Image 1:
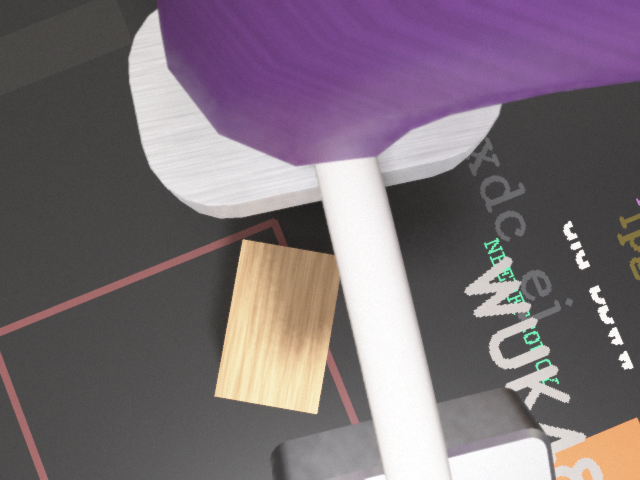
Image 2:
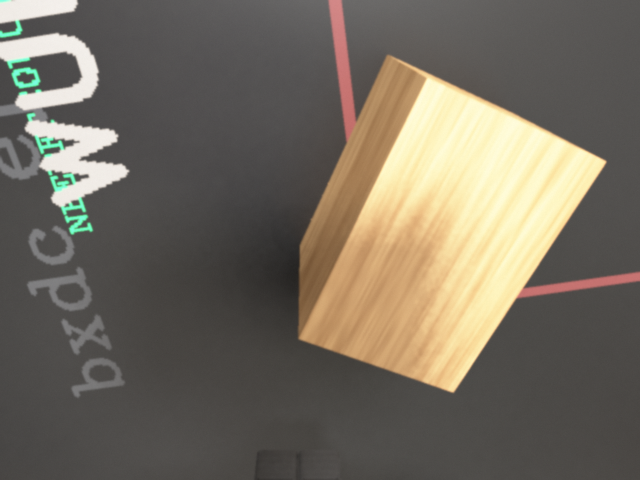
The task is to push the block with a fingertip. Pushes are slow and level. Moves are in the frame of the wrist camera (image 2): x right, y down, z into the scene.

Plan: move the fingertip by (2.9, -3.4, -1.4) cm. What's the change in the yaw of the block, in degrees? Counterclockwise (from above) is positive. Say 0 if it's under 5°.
20
